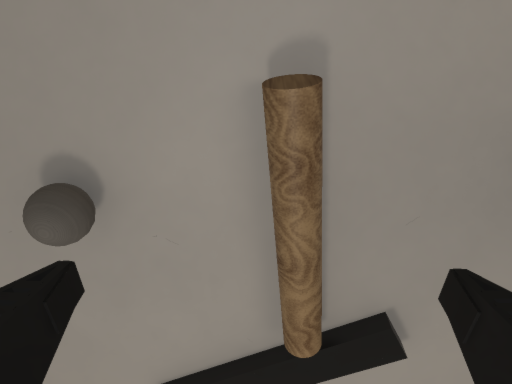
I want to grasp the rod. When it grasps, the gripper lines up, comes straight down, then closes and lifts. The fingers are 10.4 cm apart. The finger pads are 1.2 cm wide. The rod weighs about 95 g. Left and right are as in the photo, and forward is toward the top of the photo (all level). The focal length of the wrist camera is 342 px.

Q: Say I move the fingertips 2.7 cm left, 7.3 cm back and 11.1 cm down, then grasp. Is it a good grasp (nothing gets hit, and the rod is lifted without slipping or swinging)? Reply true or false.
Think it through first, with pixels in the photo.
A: Open fingertips: (145, 235) and (299, 238)
Their height above the table: 1.3 cm
Way in: a finger hits the rod at (301, 262).
Answer: false

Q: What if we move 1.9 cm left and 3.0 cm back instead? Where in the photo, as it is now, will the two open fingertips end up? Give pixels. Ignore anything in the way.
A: (46, 341) and (358, 348)
